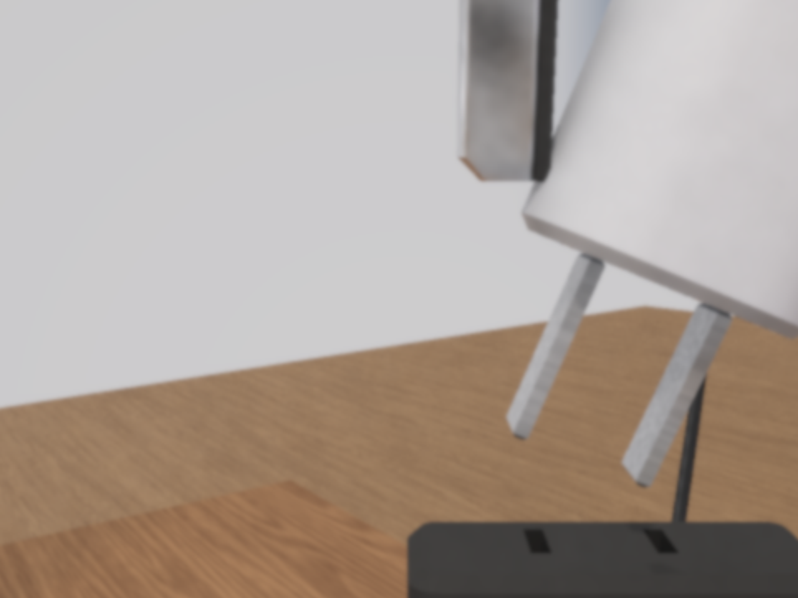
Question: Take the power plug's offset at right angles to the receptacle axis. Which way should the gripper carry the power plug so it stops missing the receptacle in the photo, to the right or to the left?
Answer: It should carry it to the right.
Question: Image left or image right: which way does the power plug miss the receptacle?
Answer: Image left
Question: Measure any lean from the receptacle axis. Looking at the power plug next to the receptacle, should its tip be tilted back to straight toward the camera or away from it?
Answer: Its tip should be tilted back away from the camera.
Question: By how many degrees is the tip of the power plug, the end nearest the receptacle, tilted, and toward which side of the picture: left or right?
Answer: 21° to the left
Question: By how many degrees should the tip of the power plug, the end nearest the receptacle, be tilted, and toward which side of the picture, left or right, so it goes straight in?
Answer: 21° to the right
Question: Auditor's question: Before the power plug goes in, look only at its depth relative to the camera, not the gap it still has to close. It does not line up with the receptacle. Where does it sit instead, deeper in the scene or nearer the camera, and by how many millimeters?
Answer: Nearer the camera, 3 mm
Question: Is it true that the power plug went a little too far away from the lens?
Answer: No
